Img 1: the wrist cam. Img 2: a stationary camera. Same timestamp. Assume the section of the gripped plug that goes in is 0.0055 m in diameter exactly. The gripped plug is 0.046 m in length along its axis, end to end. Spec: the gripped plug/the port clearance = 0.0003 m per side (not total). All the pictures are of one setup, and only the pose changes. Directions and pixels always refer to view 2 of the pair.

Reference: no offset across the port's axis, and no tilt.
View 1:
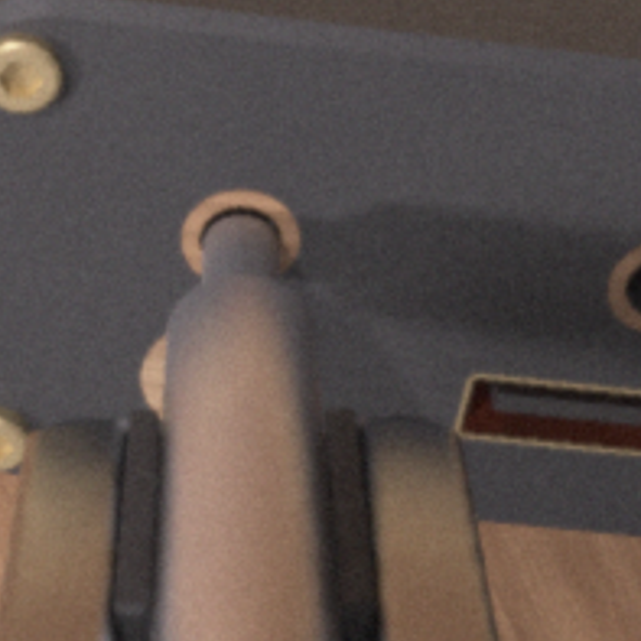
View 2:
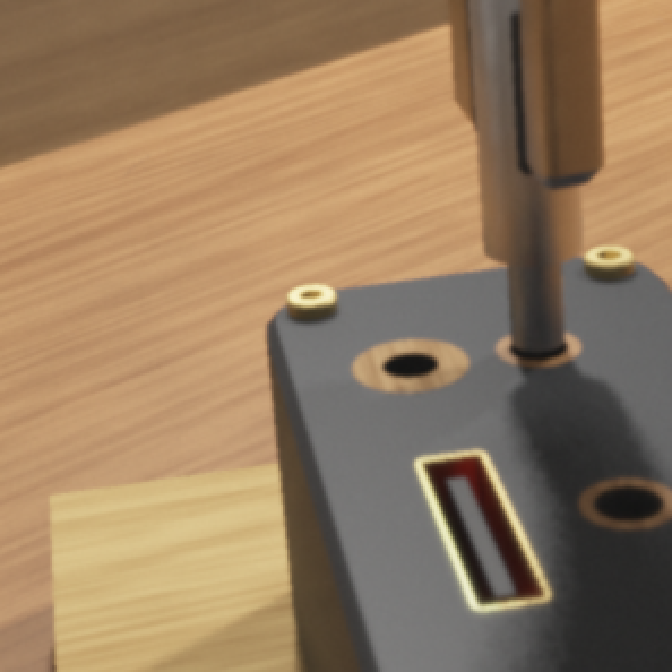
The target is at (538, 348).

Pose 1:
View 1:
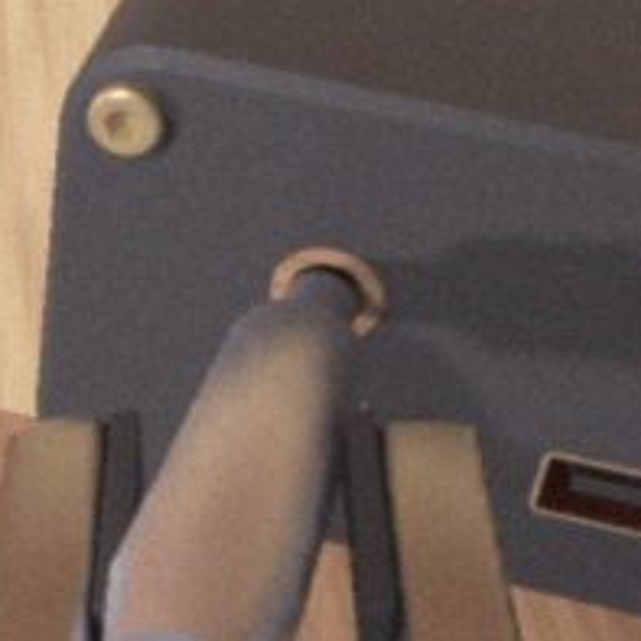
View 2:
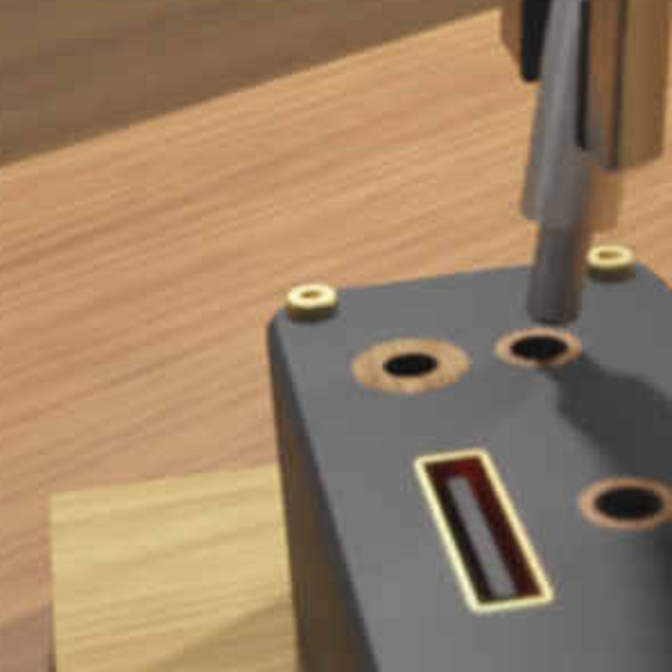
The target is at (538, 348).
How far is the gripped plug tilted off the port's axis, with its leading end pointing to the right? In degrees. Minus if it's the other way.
-12
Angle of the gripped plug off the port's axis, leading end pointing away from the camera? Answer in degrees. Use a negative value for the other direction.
-6
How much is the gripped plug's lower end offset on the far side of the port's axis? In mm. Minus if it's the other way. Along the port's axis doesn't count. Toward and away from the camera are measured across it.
0.6
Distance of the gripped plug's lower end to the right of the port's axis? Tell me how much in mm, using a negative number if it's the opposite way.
1.3

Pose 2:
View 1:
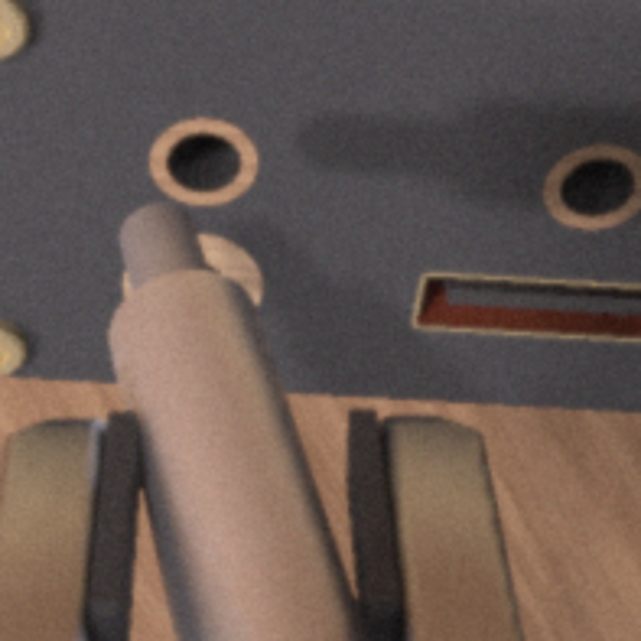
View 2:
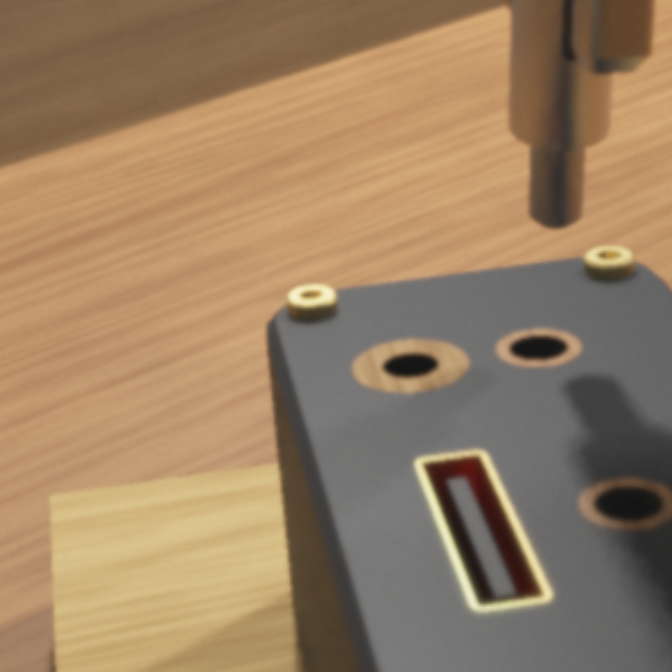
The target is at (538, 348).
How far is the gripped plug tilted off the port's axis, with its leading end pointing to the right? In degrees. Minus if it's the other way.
-4
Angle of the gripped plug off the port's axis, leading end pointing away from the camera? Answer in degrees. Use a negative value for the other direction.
11
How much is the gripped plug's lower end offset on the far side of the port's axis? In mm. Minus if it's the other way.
4.2
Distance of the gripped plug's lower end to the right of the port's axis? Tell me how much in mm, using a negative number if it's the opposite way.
2.3

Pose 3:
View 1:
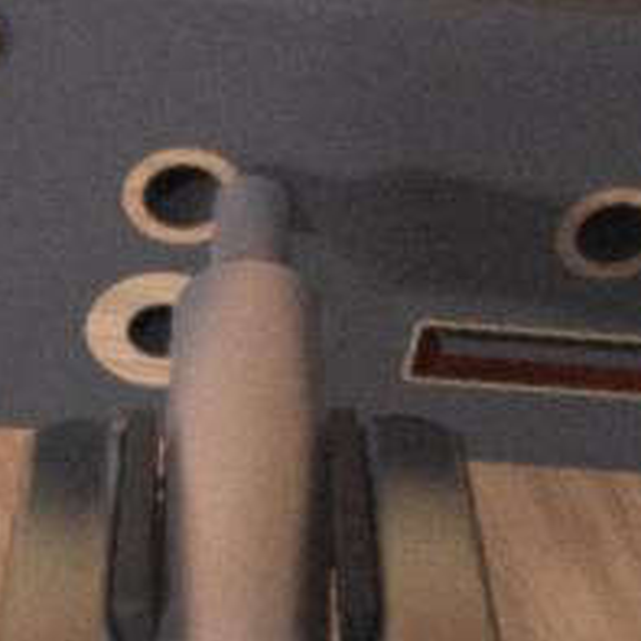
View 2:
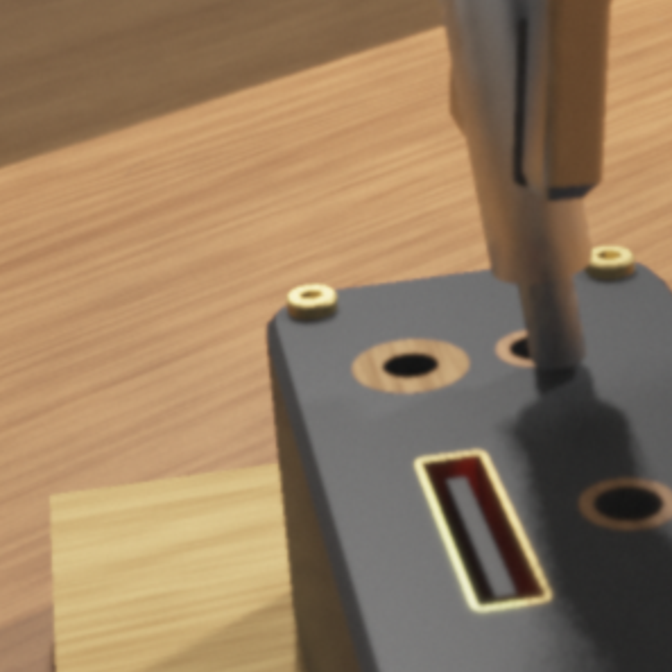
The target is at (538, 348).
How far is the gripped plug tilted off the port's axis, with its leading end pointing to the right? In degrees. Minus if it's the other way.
7
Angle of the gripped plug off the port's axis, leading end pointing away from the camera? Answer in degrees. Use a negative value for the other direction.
-1
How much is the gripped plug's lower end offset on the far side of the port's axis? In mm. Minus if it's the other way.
-4.5
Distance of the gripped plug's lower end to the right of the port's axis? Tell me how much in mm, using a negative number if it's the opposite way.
2.1
